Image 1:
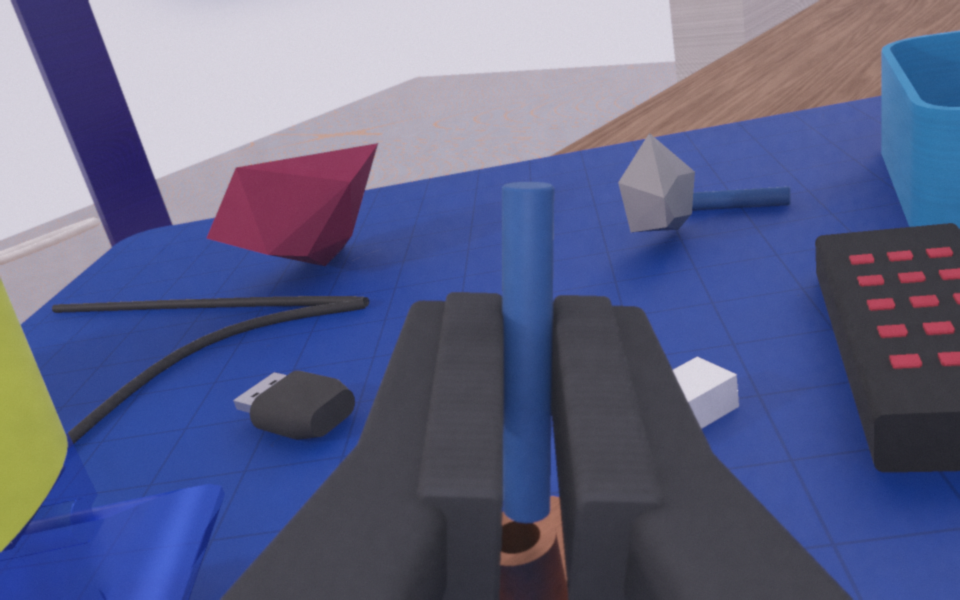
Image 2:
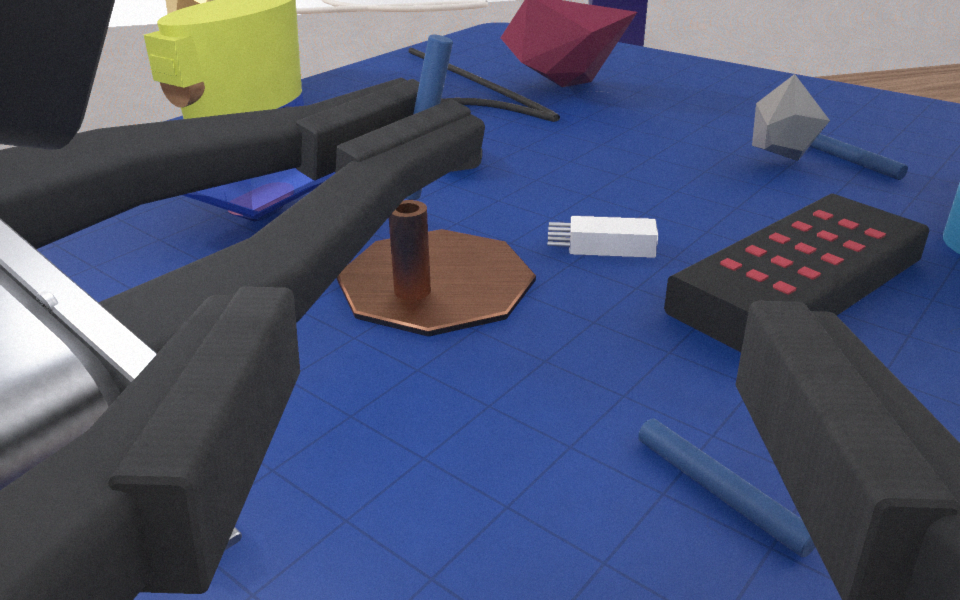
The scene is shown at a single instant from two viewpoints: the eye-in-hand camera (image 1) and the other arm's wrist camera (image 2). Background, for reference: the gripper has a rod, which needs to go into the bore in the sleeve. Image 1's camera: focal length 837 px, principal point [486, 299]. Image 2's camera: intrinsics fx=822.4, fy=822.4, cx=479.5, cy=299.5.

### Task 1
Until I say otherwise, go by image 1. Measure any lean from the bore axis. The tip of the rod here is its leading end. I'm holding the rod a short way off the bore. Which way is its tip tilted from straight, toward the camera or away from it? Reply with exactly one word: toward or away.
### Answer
toward
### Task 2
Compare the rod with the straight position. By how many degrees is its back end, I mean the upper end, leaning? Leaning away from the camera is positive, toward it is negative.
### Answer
+8°
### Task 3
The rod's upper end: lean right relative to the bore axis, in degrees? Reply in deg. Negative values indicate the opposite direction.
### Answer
11
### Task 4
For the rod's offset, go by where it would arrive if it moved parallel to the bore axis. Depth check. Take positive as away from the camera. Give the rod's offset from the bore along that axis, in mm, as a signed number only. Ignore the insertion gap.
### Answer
-1.6
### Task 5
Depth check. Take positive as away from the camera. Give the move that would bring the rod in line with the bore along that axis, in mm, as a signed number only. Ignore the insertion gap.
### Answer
+1.6
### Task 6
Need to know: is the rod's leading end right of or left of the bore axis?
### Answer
right
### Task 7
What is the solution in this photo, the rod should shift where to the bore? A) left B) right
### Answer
A
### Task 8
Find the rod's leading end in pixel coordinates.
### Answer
[526, 511]
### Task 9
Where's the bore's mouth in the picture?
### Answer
[516, 536]
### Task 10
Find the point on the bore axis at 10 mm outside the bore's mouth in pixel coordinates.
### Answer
[502, 476]
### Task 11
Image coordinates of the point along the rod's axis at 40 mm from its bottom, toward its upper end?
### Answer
[527, 206]
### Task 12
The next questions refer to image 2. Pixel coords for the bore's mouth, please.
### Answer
[407, 208]
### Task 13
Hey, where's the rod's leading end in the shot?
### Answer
[409, 195]
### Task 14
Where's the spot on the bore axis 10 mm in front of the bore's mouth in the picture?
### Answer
[405, 174]
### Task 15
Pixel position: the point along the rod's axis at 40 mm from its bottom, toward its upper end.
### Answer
[439, 48]
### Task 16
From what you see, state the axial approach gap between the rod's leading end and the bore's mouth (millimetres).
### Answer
5.0 mm
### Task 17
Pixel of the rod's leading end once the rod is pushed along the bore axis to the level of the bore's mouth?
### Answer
[410, 212]
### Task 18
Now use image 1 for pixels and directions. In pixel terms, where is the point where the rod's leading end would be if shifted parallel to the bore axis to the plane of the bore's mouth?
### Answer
[533, 541]
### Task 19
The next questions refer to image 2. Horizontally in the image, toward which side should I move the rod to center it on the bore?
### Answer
The left.
